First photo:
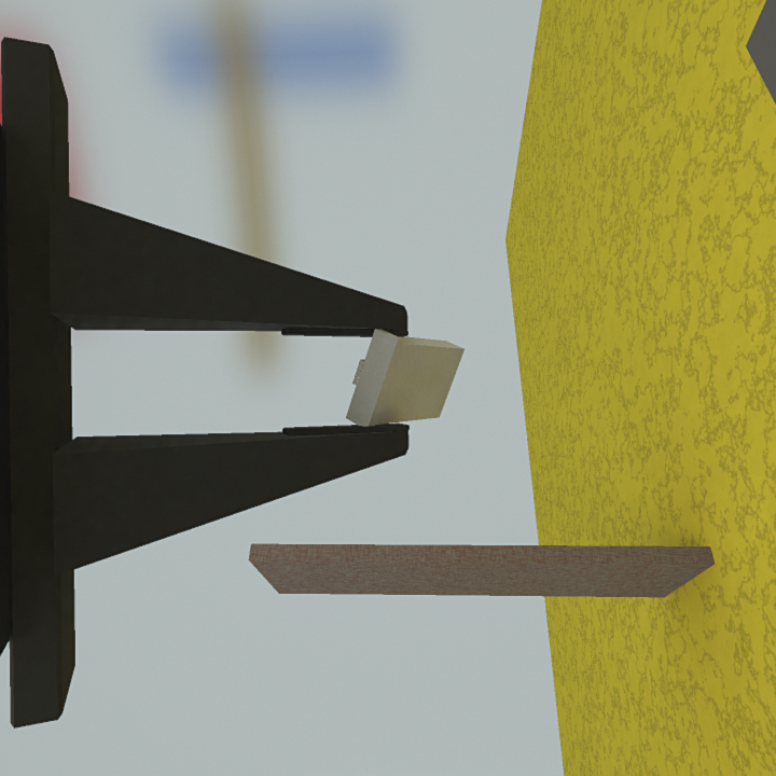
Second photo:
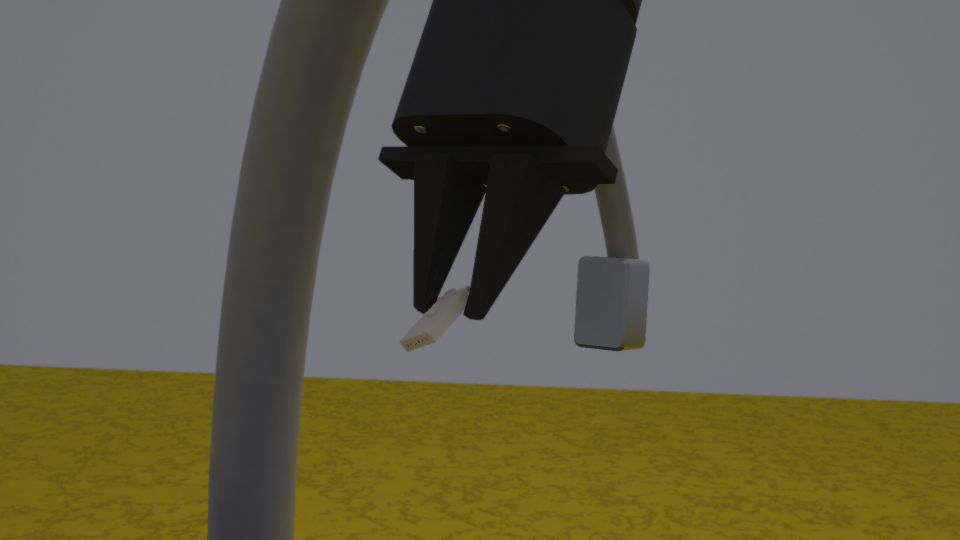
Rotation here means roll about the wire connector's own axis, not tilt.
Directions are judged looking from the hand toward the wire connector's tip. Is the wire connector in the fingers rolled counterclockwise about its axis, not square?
no

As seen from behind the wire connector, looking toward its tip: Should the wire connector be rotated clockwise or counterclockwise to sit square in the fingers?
counterclockwise

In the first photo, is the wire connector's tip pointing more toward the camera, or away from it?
away

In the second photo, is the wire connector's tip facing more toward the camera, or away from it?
toward
